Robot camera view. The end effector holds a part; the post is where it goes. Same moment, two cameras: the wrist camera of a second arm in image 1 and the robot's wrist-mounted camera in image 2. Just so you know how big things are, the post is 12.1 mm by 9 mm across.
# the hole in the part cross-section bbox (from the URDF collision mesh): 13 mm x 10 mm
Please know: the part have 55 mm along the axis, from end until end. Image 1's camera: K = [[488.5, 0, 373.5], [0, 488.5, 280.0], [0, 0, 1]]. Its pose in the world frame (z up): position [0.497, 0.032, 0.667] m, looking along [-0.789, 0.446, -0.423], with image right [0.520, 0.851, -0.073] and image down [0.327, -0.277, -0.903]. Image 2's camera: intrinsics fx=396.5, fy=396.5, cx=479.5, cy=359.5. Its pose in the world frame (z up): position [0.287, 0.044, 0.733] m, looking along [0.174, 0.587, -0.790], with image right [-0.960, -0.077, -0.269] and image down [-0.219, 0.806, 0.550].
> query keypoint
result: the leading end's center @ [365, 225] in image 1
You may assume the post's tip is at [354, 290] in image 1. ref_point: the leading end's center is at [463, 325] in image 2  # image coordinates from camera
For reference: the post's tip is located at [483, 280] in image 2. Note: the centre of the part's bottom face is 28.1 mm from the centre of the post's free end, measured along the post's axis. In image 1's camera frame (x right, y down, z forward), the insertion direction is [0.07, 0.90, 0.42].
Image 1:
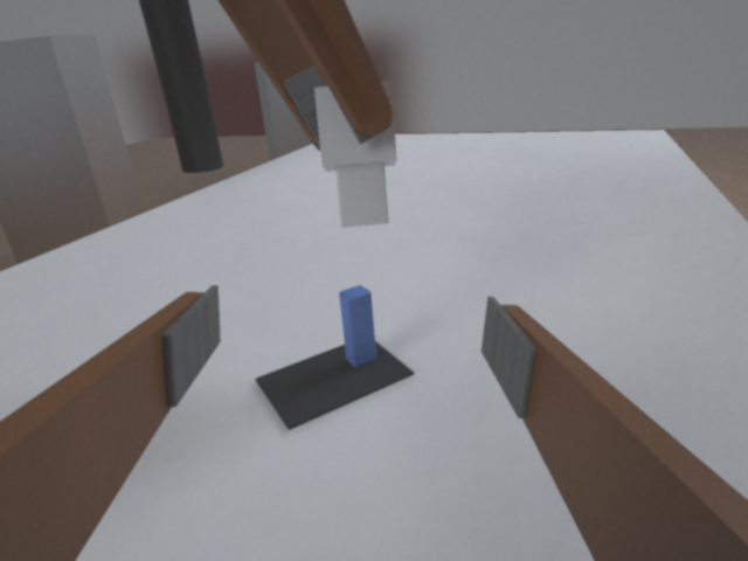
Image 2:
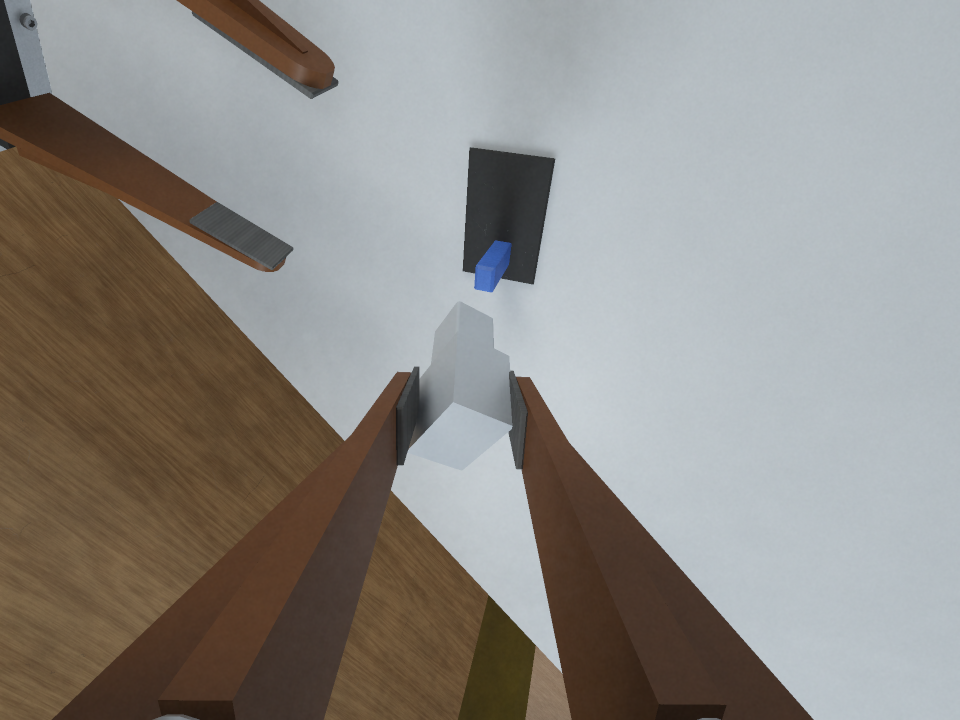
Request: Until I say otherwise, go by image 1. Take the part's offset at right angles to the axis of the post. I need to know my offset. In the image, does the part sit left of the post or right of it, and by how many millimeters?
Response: Right of it, 7.2 mm
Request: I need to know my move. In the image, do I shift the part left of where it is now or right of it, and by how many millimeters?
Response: Left of it, 7.2 mm
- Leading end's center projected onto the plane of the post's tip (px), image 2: [481, 296]
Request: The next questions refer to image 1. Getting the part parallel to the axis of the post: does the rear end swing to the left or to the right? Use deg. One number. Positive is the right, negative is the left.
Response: 0
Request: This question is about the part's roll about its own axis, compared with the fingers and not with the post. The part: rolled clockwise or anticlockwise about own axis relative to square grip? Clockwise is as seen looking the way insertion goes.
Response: Clockwise
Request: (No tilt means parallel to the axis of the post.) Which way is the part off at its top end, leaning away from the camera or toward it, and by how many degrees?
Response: Away from the camera, 18°
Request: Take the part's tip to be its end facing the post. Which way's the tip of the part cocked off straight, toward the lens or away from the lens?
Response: Toward
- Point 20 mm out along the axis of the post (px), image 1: [350, 247]
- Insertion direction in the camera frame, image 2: [0.27, -0.55, 0.79]
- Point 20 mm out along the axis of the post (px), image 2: [471, 299]
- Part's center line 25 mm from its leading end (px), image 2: [461, 370]
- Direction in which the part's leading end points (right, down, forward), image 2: [0.00, -0.70, 0.71]
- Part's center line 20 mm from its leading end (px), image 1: [361, 177]
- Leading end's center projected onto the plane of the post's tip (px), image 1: [370, 285]
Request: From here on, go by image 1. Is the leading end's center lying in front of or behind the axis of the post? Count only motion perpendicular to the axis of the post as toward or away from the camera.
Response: Behind
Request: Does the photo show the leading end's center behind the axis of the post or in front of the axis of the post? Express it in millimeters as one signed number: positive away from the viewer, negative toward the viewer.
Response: 3.6
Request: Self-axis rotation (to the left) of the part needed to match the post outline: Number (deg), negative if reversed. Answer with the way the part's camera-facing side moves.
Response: -30
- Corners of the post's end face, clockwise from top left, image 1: [340, 290], [360, 284], [368, 289], [348, 296]
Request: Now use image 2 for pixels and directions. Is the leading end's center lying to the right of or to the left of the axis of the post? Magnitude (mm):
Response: 0.8 mm left
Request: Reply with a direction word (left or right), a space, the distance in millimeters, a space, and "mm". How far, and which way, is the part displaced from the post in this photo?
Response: left 0.8 mm
